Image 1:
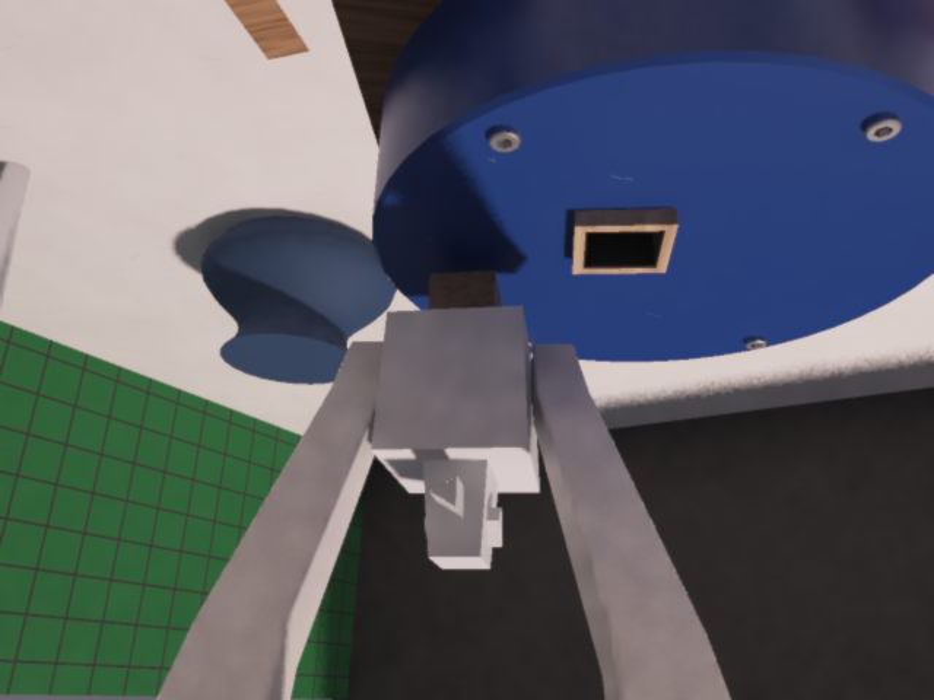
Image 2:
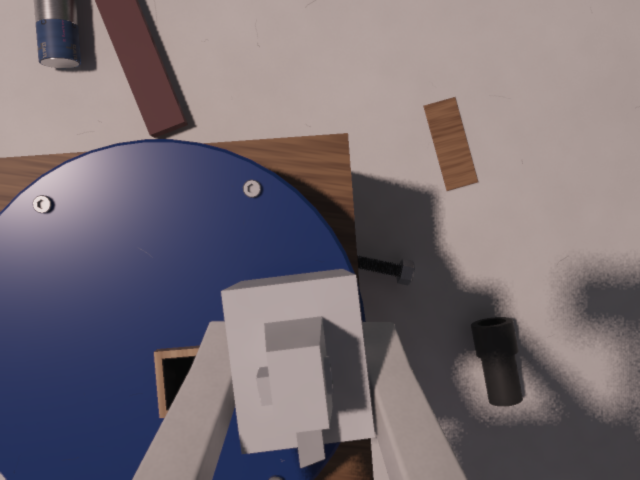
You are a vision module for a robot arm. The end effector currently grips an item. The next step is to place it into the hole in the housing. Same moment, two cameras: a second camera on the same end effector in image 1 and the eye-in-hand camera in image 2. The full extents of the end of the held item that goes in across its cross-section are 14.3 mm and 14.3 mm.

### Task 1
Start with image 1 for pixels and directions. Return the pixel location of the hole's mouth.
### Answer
[622, 250]
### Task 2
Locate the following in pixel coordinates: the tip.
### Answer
[466, 286]
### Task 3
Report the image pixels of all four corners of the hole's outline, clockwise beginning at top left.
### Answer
[587, 233], [663, 231], [654, 267], [584, 268]
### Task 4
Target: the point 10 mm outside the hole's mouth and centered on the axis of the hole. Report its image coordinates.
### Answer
[624, 294]
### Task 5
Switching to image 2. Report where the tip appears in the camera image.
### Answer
[299, 326]
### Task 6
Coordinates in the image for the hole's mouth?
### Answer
[190, 382]
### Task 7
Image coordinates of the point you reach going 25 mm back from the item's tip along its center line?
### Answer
[299, 346]
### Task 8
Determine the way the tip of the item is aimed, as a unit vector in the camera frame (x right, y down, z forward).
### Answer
[-0.02, -0.03, 1.00]
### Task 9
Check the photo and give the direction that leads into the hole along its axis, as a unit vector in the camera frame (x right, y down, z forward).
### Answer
[-0.04, -0.03, 1.00]
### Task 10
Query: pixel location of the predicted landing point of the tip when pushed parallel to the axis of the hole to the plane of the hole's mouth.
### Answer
[299, 326]
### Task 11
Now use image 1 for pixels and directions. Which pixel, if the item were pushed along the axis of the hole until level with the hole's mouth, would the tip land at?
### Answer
[466, 283]
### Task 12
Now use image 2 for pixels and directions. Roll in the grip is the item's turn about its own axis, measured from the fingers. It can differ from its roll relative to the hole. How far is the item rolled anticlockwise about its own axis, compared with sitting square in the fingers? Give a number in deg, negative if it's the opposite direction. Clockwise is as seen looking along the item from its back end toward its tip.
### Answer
7
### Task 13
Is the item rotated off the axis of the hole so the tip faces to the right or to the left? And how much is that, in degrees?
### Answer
1 deg right
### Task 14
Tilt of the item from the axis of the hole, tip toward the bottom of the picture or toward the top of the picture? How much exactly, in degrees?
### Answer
0 deg
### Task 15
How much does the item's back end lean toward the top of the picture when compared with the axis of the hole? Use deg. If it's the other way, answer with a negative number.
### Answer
0
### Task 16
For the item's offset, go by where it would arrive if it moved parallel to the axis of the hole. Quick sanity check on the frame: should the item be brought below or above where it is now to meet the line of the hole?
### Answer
Below
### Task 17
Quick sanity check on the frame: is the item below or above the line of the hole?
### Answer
Above
